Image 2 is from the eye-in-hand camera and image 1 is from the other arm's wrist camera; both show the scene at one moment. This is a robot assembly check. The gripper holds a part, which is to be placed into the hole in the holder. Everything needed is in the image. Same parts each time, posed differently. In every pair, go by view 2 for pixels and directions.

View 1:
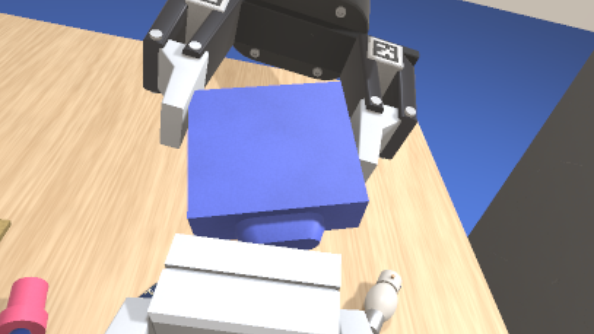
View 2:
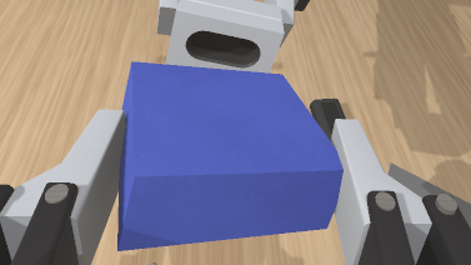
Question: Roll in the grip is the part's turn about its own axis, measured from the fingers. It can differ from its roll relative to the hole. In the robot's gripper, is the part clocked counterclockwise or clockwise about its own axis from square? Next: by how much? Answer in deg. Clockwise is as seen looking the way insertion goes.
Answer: 11.6 degrees clockwise
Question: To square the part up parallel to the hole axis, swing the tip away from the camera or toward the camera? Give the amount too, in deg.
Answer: 10.9 degrees toward
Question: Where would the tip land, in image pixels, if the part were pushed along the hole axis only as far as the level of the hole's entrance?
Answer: (206,59)

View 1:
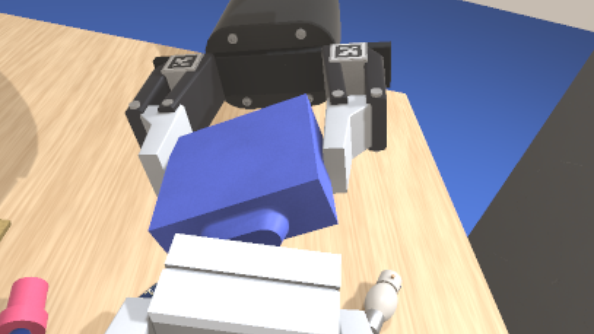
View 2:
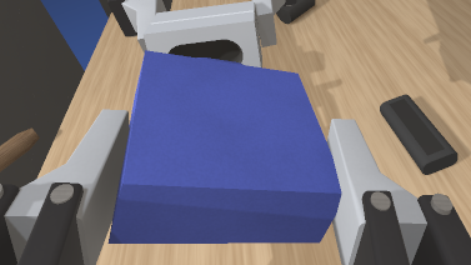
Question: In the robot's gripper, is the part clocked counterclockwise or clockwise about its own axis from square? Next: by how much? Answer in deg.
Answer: 13.0 degrees clockwise
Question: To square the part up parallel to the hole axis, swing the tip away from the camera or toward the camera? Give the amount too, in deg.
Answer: 4.4 degrees away
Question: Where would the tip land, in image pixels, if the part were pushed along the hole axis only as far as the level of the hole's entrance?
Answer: (219,60)

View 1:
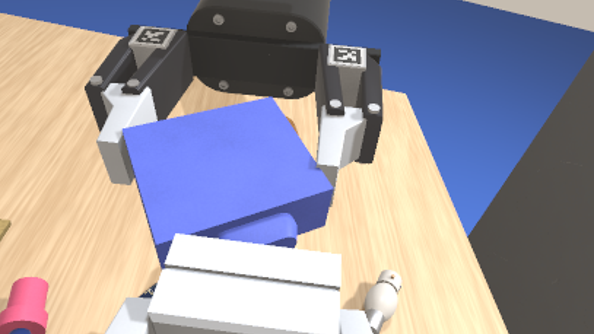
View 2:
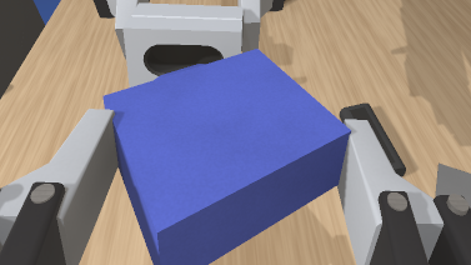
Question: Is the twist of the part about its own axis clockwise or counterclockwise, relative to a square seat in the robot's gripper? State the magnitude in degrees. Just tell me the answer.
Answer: 2.8 degrees counterclockwise
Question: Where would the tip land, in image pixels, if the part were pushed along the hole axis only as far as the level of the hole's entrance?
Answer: (184,69)

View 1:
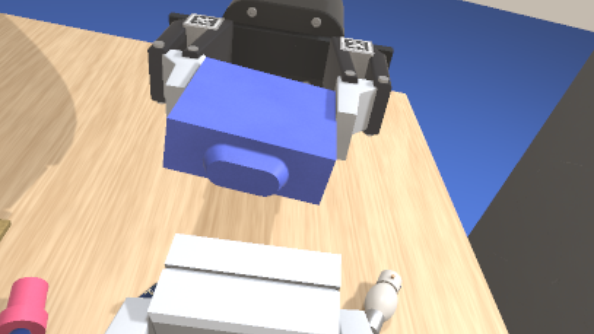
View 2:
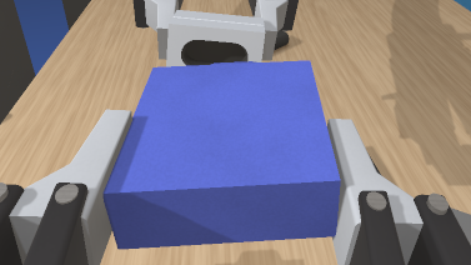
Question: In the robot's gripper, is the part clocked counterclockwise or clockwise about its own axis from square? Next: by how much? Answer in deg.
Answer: 6.6 degrees counterclockwise
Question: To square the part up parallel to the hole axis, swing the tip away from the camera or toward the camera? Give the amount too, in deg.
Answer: 9.6 degrees away
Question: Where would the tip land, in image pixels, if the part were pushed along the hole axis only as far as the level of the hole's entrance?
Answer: (236,45)

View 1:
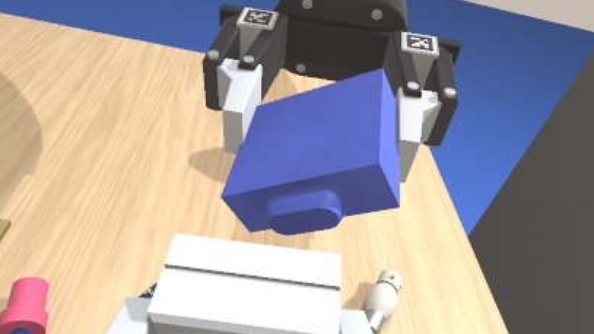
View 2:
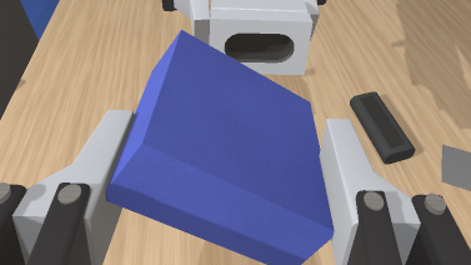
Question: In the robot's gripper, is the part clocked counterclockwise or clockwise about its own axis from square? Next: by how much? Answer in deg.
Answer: 30.5 degrees clockwise
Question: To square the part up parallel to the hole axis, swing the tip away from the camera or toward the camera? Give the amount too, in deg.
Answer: 0.7 degrees toward
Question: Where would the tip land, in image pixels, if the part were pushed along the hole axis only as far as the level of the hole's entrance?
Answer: (233,47)
